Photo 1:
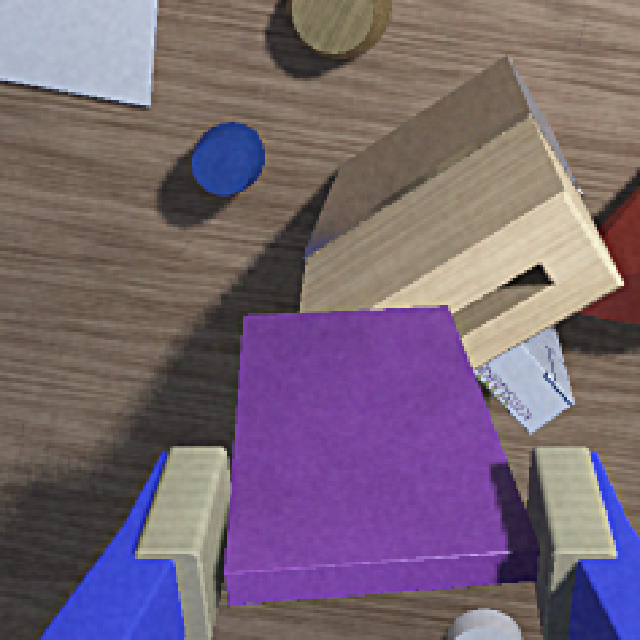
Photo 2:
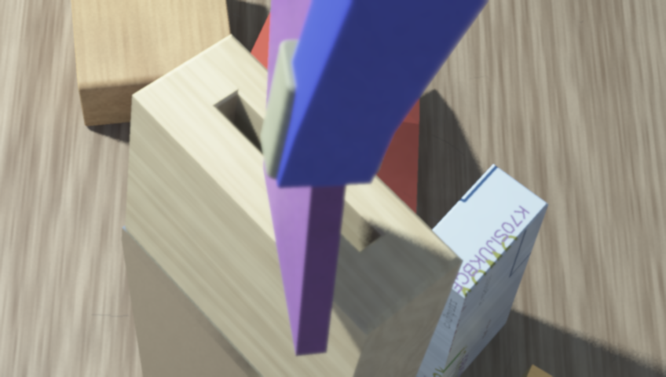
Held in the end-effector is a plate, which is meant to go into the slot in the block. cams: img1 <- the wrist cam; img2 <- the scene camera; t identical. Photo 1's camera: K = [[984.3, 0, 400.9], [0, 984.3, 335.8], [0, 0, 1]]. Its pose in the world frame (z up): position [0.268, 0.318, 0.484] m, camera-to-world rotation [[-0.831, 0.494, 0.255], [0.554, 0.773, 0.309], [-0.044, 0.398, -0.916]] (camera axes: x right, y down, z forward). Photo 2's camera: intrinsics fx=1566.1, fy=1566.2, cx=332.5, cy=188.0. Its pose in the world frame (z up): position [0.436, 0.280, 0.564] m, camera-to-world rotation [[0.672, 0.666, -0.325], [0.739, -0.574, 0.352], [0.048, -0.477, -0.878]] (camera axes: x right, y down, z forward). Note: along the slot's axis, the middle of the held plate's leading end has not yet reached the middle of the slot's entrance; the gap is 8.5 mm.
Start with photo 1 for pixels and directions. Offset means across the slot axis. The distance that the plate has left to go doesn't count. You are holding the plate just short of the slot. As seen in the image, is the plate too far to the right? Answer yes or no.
No
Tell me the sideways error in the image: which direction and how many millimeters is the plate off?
Left, 26.9 mm
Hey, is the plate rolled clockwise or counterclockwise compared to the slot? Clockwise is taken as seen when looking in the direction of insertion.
clockwise
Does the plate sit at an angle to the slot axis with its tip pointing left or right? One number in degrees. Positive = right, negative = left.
-5.2
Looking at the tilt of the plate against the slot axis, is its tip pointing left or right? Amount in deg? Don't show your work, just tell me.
left, 5.2°
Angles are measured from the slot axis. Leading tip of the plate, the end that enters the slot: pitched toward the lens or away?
Away
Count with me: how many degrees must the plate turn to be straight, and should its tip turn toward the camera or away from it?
3.1 degrees, toward the camera.
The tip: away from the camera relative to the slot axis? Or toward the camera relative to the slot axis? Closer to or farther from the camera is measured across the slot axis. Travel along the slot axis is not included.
toward
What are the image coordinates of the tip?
(347, 322)
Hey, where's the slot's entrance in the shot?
(460, 325)
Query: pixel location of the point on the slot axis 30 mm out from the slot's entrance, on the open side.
(471, 391)
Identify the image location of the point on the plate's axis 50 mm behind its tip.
(364, 434)
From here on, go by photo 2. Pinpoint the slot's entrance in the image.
(297, 168)
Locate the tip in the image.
(293, 257)
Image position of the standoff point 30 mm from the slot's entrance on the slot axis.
(315, 87)
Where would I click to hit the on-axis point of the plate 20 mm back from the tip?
(298, 198)
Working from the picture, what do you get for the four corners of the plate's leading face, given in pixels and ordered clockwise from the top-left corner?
(262, 169), (291, 166), (326, 353), (295, 356)
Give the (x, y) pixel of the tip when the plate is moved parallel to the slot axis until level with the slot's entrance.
(288, 277)
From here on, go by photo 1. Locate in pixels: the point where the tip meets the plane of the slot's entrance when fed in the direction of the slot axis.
(348, 305)
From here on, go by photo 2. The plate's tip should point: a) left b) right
a
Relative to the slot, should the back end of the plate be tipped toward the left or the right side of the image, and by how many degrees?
Toward the right side, 4.8 degrees
